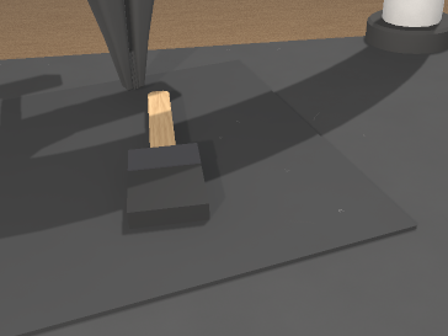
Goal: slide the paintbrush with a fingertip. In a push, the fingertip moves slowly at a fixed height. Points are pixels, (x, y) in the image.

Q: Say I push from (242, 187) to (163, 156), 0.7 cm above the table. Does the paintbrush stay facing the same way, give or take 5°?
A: No.
